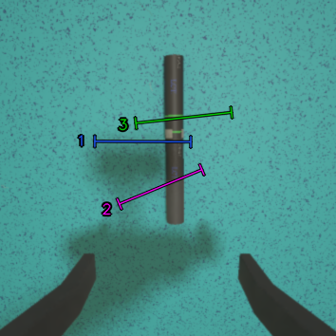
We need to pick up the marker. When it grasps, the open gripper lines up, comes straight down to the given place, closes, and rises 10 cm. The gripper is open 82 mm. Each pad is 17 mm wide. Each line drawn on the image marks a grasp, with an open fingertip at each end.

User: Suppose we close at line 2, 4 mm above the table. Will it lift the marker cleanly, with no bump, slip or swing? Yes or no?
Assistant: Yes
